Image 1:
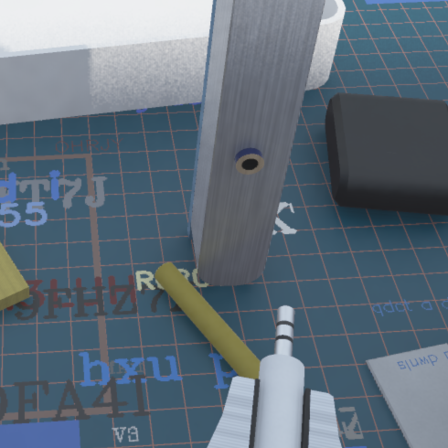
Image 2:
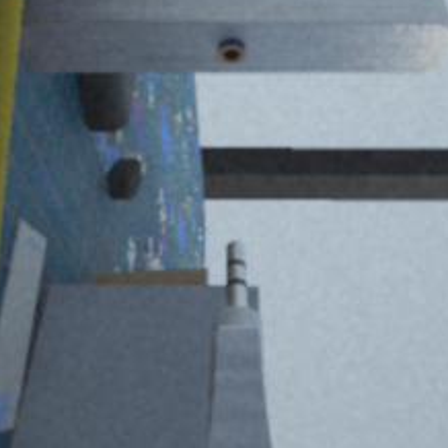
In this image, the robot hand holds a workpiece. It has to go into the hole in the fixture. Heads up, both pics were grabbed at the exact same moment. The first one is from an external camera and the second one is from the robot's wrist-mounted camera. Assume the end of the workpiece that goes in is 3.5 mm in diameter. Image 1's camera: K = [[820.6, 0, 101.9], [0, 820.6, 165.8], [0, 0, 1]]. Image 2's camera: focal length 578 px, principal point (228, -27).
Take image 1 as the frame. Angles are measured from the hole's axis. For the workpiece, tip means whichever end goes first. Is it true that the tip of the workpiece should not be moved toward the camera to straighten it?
No
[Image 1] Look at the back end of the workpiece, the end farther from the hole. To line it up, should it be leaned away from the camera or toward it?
Away
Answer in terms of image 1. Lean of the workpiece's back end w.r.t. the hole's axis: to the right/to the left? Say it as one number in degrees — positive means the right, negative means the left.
-13
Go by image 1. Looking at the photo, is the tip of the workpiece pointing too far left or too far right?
It's pointing too far right.
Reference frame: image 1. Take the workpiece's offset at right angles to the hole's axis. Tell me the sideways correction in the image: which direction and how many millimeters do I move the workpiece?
Left, 0.8 mm
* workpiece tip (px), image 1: (286, 308)
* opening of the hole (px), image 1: (250, 164)
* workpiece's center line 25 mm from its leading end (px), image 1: (278, 417)
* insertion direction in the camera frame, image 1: [-0.03, -0.71, 0.70]
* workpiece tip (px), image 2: (235, 244)
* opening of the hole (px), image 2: (231, 55)
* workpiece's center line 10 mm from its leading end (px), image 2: (236, 297)
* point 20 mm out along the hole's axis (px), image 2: (231, 129)
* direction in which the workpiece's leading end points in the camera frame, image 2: [0.00, -0.49, 0.87]
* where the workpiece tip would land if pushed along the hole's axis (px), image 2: (235, 56)
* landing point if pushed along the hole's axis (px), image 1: (252, 161)
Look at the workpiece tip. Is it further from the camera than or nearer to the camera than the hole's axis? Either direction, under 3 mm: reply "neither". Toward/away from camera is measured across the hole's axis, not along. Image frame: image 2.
neither
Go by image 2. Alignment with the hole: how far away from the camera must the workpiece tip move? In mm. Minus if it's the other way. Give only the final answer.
-0.6
